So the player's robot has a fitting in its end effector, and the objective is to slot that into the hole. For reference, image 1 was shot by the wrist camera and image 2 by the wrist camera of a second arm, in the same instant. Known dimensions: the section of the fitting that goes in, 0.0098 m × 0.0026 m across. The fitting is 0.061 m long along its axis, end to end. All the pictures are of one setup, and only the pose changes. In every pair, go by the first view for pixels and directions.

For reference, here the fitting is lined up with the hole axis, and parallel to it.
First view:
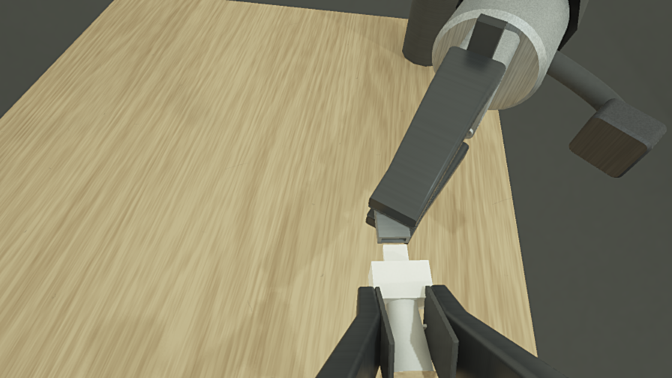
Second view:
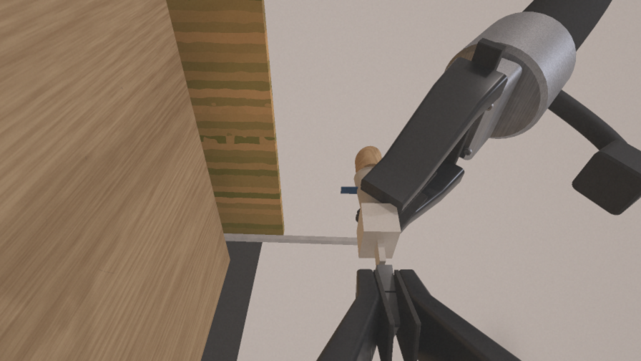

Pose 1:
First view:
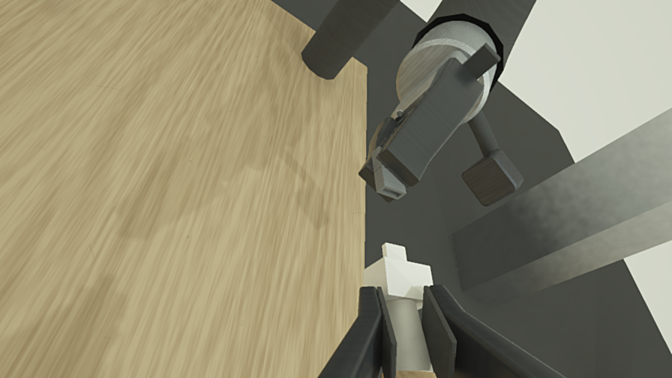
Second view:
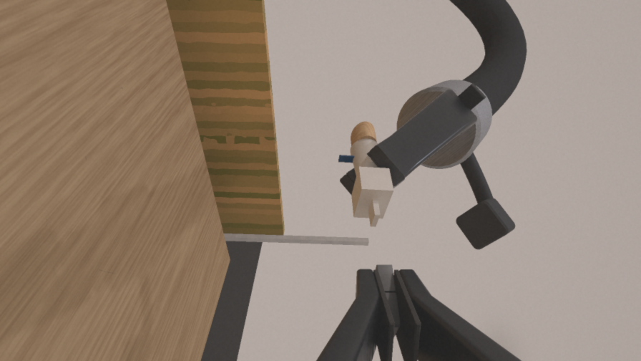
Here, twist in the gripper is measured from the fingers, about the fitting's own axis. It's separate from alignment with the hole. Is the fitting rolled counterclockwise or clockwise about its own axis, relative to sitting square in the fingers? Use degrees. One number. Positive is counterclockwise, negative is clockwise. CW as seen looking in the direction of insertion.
-28

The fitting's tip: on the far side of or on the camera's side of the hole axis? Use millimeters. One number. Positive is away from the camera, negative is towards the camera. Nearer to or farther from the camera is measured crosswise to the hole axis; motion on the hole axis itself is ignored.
-3.9

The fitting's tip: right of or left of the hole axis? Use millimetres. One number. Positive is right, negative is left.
-2.7
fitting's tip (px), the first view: [393, 246]
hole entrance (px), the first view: [391, 192]
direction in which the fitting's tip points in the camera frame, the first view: [-0.03, -0.84, 0.55]
